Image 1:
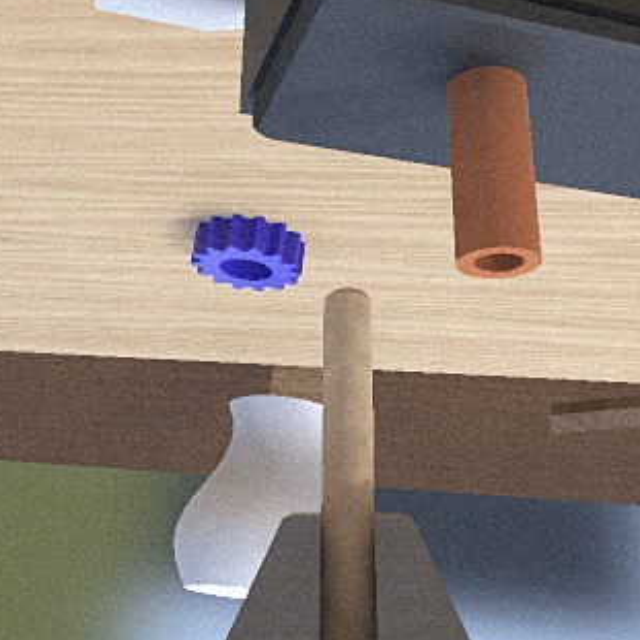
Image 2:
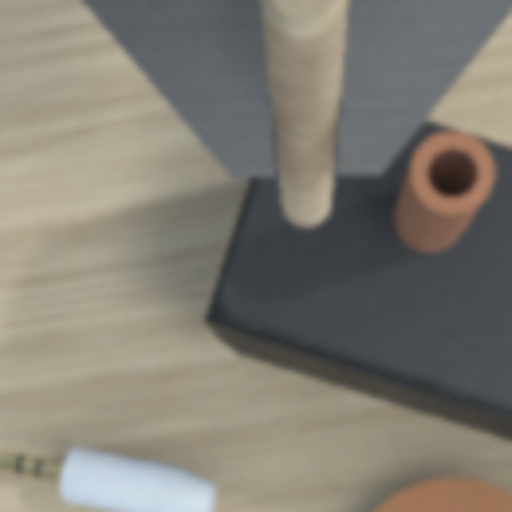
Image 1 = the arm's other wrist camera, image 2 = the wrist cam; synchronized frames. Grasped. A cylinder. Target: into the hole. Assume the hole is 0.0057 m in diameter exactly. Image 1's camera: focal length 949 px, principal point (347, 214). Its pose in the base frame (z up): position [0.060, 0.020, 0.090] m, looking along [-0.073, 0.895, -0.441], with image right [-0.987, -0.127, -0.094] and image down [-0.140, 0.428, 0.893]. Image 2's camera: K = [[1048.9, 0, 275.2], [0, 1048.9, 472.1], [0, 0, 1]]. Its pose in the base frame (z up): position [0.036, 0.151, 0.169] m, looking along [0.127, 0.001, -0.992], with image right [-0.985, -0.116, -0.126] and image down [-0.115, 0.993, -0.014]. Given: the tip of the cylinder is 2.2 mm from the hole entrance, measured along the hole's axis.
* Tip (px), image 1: (347, 294)
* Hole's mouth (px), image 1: (498, 263)
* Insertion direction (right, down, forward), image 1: [0.00, -0.91, 0.41]
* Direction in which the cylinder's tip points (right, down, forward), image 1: [0.00, -0.91, 0.41]
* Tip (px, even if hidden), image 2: (306, 204)
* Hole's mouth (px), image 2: (452, 172)
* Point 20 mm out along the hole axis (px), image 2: (480, 116)
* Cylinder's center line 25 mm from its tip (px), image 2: (305, 137)
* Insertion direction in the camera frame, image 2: [0.03, -0.02, 1.00]
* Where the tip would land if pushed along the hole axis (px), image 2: (306, 208)
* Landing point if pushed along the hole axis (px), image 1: (347, 275)

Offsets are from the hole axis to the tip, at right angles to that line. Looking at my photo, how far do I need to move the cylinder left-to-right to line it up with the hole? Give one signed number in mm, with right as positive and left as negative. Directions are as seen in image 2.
+16.8 mm

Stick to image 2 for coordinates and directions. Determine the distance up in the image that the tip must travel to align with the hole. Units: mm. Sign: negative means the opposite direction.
4.0

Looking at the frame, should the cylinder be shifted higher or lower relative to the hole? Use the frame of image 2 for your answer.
Higher

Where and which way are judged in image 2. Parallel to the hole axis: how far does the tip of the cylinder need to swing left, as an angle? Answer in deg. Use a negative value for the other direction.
0

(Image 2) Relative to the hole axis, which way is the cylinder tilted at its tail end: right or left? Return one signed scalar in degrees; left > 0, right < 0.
0

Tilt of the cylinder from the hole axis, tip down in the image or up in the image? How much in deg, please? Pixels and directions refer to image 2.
0°

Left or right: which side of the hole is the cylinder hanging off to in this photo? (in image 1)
left

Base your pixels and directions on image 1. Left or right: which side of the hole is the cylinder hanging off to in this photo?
left
